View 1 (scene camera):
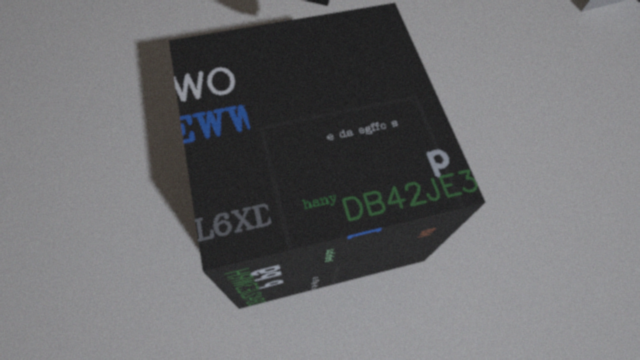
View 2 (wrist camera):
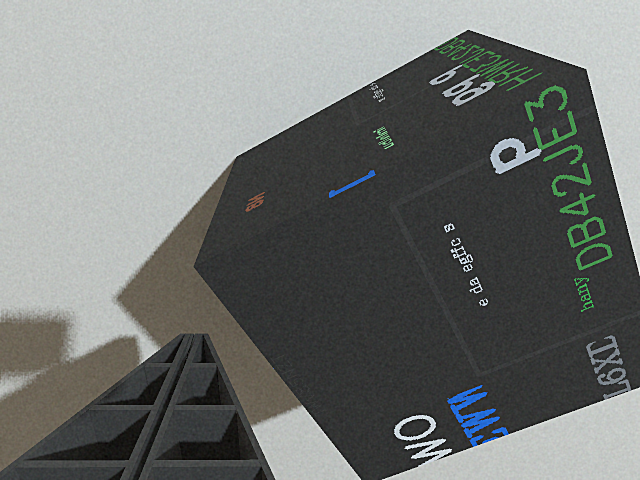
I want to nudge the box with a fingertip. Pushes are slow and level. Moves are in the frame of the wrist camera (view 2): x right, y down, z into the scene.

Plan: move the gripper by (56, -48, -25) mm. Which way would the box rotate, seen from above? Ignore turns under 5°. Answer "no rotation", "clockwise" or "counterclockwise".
clockwise

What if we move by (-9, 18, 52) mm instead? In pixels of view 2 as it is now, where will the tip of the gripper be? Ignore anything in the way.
(206, 366)

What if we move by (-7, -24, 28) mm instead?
(195, 267)

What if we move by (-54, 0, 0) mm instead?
(23, 350)
